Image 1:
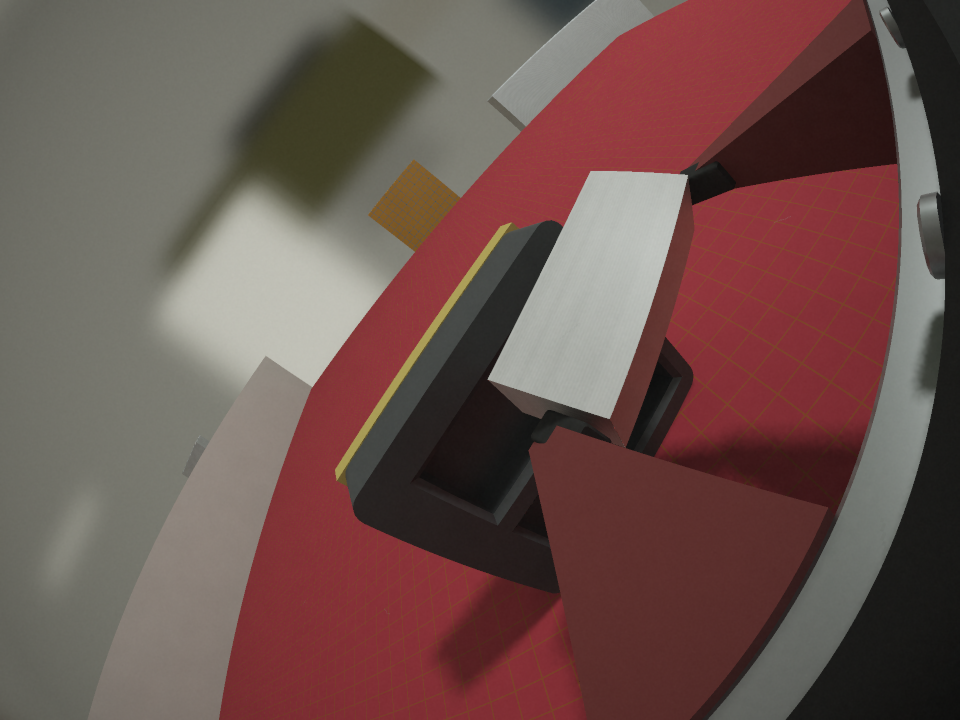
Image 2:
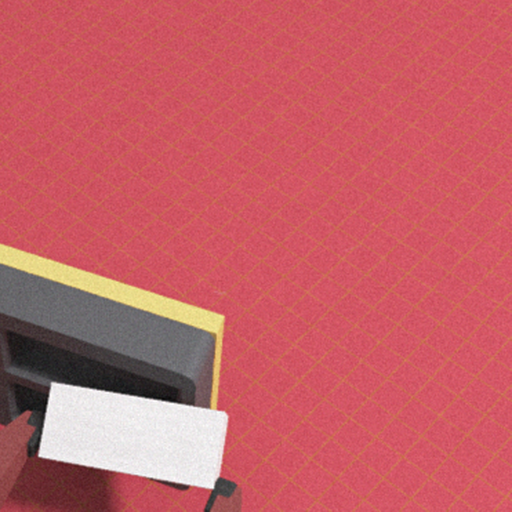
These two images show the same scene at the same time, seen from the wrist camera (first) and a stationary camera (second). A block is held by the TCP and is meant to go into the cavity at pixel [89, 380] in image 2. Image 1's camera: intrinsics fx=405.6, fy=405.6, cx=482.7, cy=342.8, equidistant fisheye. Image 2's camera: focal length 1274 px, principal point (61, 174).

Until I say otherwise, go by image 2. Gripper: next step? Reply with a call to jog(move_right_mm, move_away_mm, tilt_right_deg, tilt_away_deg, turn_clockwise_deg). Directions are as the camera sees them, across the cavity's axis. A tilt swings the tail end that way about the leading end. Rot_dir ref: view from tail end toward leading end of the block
jog(-19.2, 20.1, -16, -25, 0)
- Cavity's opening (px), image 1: (531, 393)
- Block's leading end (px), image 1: (561, 283)
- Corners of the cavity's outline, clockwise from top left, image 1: (564, 260), (621, 317), (496, 517), (421, 480)
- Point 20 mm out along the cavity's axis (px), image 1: (578, 412)
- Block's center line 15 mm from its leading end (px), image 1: (621, 293)
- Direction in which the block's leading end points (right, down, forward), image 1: [-0.78, -0.21, 0.59]
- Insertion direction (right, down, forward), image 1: [-0.40, -0.10, 0.91]
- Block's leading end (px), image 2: (140, 399)
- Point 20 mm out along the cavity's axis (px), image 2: (66, 424)
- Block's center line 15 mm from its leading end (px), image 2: (133, 443)
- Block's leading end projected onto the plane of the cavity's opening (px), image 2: (150, 378)
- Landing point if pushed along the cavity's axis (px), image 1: (540, 284)

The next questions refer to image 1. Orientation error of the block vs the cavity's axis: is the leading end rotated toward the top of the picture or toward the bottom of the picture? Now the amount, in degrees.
Up, 3 degrees

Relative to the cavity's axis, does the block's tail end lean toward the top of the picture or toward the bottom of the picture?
Down

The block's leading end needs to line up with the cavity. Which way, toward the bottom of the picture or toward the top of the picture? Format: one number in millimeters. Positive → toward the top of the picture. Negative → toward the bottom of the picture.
-28

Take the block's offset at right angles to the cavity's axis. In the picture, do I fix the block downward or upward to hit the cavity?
Fix it downward in the picture.
